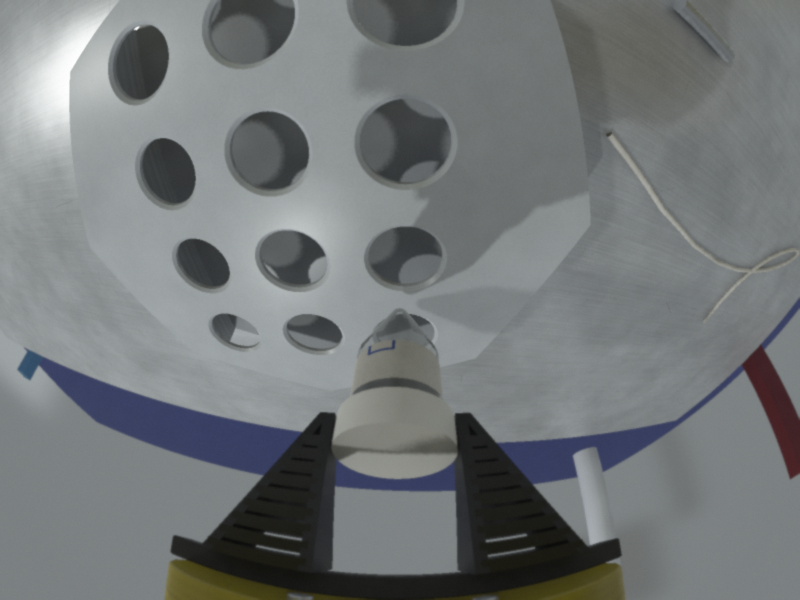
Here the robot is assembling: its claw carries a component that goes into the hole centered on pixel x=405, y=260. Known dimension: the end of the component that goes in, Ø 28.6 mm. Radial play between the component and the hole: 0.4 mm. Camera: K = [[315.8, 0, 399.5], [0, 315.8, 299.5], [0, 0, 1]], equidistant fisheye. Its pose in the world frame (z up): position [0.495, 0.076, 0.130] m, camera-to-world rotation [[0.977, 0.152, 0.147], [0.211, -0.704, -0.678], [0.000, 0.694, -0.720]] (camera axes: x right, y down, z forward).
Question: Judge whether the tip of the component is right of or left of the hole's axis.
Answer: Left
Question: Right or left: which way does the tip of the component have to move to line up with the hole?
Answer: Right
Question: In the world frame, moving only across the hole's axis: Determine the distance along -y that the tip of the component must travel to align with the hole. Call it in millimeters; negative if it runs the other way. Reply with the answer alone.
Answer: -20.8
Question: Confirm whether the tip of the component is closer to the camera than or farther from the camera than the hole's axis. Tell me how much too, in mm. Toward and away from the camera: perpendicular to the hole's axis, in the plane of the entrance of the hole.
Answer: Farther, 20.7 mm
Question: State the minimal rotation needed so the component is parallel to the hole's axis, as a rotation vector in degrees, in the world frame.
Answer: [8, 3, 0]
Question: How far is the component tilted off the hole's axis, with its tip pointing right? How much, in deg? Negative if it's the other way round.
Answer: 1.2
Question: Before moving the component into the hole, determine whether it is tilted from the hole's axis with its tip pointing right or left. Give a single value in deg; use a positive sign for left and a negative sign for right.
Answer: -1.2
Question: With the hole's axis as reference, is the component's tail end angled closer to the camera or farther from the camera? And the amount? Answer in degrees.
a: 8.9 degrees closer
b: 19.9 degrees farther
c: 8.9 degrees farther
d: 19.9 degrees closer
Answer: a
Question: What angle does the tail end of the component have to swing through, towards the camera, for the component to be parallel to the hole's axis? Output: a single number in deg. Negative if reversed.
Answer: -8.9
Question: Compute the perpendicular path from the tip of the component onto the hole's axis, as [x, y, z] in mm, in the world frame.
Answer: [-2.1, 20.8, 0.0]
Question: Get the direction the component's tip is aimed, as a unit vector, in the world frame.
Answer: [0.05, -0.15, -0.99]
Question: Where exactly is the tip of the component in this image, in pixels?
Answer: [399, 315]
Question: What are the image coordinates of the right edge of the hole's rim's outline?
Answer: [443, 260]
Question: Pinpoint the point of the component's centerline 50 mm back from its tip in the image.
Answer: [395, 418]
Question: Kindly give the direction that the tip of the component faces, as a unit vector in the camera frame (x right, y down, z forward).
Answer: [0.02, -0.57, 0.82]
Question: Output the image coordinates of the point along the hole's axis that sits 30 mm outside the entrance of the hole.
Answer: [406, 317]
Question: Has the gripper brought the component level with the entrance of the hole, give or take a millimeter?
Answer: No
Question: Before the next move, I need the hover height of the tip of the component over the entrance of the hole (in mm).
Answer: 9.5 mm
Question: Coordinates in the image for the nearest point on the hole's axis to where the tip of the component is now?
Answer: [405, 276]
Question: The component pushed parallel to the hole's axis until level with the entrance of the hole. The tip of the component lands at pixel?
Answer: [399, 299]
